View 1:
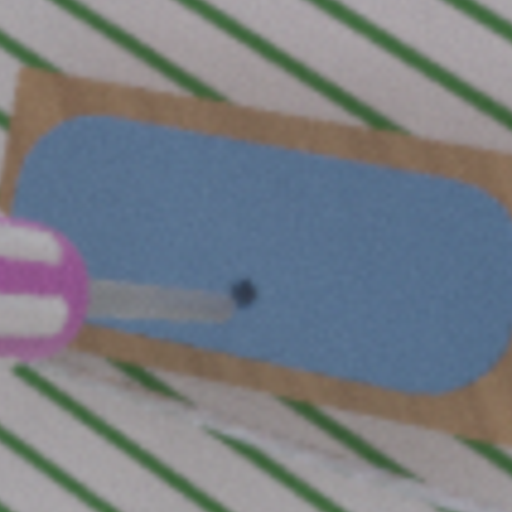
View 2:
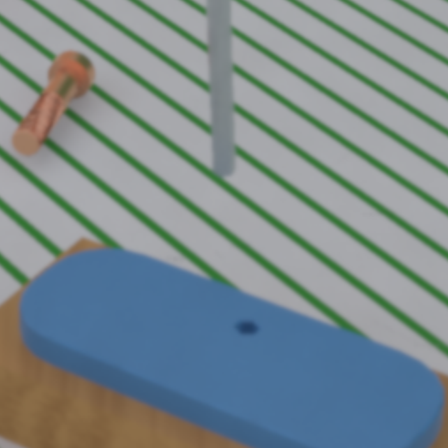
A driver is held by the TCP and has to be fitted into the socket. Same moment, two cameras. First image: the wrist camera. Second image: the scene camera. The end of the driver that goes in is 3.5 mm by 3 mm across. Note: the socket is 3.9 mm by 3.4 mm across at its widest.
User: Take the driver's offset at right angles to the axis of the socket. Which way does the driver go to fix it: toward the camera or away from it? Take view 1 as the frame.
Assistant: Away from the camera, 5.3 mm.

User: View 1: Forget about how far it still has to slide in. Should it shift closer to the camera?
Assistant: No

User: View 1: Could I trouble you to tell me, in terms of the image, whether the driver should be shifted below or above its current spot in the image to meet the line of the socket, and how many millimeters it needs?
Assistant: Above, 1.5 mm

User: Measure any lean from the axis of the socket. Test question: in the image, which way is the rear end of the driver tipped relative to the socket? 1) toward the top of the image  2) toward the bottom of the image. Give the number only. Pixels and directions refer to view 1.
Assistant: 1

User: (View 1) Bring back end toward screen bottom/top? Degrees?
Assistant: Toward screen bottom, 2.4°

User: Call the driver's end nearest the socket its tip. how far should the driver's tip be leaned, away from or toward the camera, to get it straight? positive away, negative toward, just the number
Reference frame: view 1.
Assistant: -3.4°

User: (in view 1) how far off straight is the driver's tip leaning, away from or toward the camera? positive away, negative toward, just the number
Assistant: +3.4°

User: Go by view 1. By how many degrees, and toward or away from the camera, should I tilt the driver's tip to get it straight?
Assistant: 3.4 degrees, toward the camera.
